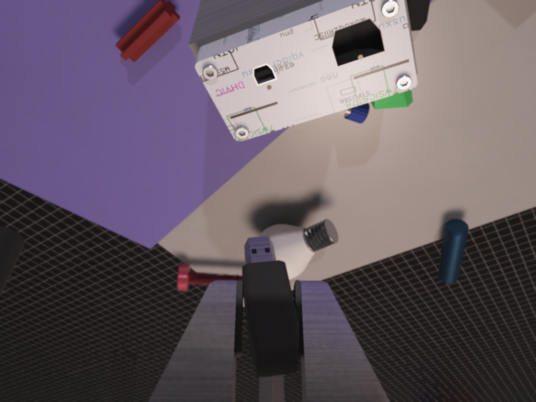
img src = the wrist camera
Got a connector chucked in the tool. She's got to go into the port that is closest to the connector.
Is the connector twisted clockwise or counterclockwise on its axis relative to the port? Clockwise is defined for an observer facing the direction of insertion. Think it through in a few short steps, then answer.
Across its leading end, its midline runs from (244, 246) to (272, 244)
Matched to the port, that would run from (245, 250) to (271, 240)
So it's rolled about 22° clockwise
So: Clockwise

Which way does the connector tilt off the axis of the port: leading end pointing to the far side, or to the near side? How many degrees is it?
8 deg to the far side

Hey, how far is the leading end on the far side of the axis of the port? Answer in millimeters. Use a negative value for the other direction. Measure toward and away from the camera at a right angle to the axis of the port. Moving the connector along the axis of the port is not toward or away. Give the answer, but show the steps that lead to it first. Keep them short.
Leading end at (258, 245), port at (263, 74)
Gap along the axis ≈ 90.8 mm
Pushed straight in, it lands at (263, 74)
Its miss has a component of 0.0 px to the far side
Scale that way ≈ 2.13 px/mm
Offset = 0.0 / 2.13 = 0.0 mm
So: 0.0

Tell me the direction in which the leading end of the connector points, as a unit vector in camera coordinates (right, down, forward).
[-0.13, -0.62, 0.78]
